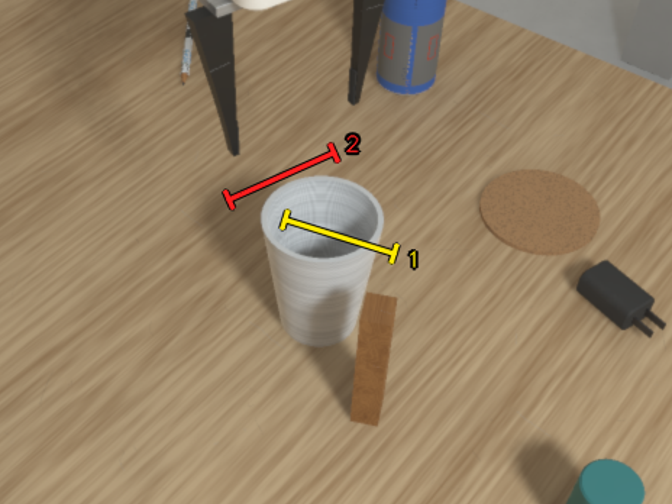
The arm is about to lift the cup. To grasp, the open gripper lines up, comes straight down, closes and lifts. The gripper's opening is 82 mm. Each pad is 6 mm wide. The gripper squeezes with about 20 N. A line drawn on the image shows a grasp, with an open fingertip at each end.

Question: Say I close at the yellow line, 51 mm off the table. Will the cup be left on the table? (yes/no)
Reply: yes
